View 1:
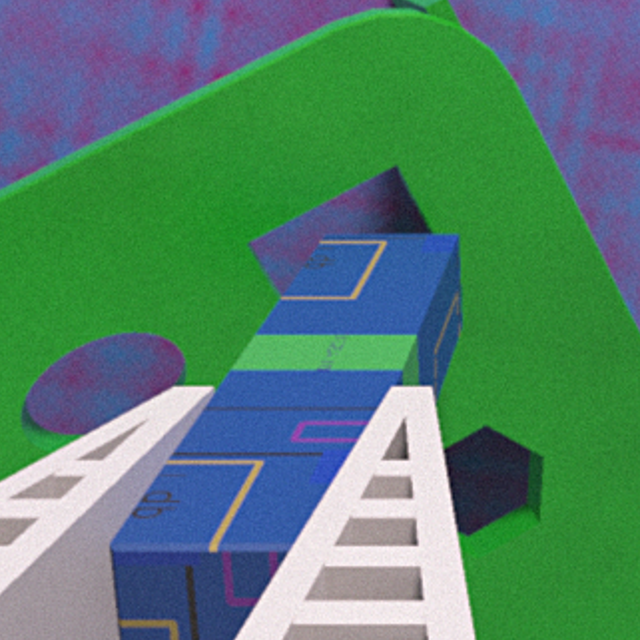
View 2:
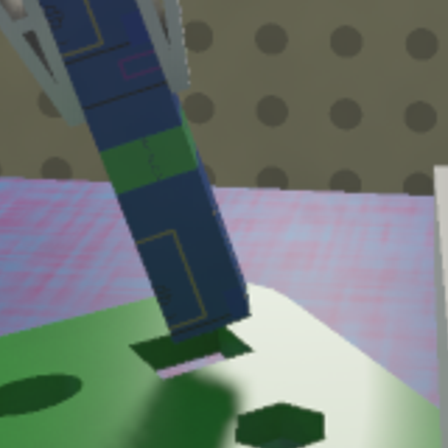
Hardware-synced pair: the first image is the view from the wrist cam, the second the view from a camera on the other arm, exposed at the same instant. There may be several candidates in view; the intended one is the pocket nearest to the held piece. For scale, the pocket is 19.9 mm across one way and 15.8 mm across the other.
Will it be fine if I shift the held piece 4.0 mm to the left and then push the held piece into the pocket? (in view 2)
Not yet. Tilt the held piece's rear end 17.1° to the right and 5.3° further from the camera, pivoting on its tip. Twist it 24.9° anticlockwise, as seen from its rear end. Then make that move, and guide it straight in.
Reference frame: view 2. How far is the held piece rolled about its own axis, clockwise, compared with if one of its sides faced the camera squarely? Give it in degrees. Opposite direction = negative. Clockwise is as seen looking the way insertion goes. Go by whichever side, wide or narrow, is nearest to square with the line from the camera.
7.6
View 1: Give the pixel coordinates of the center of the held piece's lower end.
(395, 279)
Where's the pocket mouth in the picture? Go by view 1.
(353, 260)
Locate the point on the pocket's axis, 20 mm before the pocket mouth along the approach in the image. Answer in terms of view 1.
(374, 299)
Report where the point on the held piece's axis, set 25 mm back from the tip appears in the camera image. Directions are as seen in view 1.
(355, 358)
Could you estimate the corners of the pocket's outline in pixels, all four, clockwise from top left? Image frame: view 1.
(246, 243), (396, 164), (456, 275), (310, 355)
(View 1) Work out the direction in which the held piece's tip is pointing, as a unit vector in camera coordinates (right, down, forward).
[0.00, -0.27, 0.96]
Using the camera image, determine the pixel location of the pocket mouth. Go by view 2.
(191, 348)
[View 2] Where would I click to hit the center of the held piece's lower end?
(211, 315)
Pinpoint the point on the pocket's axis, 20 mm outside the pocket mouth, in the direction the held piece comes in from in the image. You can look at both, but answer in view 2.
(189, 253)
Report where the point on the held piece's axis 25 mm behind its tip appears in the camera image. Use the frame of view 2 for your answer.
(170, 206)
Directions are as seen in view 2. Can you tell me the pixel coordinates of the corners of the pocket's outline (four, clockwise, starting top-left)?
(127, 345), (218, 320), (256, 351), (162, 379)
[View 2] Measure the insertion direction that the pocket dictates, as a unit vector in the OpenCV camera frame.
[-0.02, 0.97, 0.23]
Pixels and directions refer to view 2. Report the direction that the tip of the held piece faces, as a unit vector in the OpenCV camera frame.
[0.26, 0.90, 0.35]
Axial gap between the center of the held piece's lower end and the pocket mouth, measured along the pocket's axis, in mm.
7.2 mm
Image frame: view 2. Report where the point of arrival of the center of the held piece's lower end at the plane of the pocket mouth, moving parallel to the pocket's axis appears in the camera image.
(212, 349)
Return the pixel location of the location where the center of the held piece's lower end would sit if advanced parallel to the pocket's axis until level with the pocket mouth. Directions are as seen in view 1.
(387, 266)
